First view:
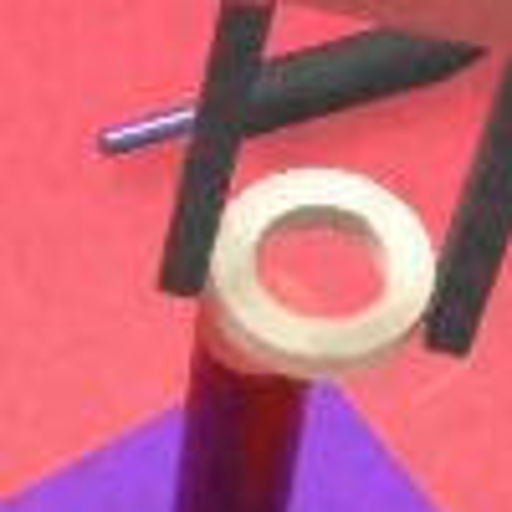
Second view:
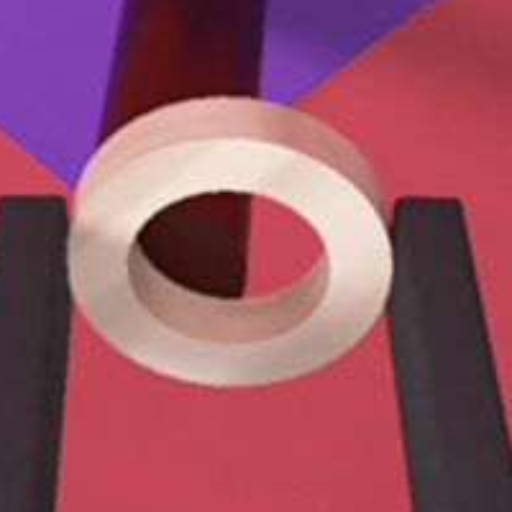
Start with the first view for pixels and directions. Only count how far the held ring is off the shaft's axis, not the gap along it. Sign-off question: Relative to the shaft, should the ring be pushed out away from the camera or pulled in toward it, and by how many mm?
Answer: In toward the camera, 5.6 mm
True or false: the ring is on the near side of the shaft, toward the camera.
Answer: False
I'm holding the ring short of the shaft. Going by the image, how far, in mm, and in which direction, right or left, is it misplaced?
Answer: 6.0 mm, right
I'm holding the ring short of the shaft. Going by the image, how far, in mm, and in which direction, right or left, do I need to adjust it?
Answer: 6.0 mm, left
